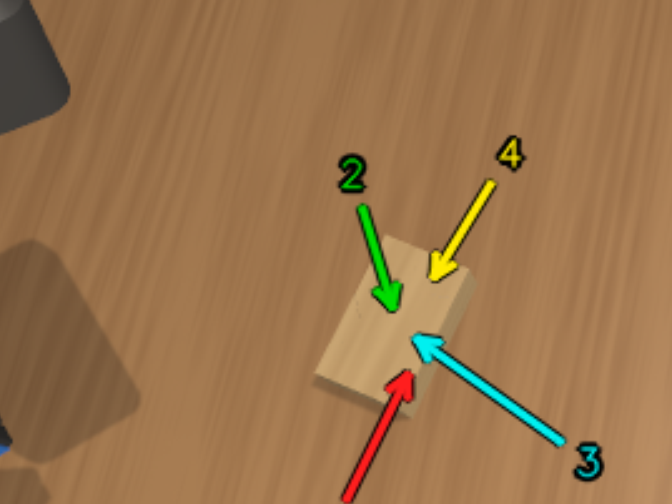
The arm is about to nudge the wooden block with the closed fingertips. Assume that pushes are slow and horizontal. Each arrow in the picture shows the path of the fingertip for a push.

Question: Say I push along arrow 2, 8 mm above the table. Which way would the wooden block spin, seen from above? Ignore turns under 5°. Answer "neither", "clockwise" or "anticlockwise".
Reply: clockwise
